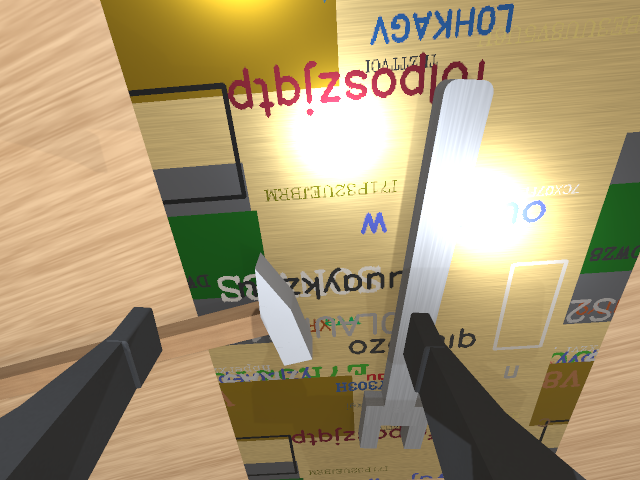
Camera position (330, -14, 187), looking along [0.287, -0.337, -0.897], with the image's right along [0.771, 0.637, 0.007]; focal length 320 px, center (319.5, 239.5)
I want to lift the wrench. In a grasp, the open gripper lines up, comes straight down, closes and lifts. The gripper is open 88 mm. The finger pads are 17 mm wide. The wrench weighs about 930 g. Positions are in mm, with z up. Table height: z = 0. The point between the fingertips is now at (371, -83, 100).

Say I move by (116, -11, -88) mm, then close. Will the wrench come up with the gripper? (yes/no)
yes

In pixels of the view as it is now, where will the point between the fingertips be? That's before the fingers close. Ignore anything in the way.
(415, 333)

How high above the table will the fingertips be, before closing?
12 mm
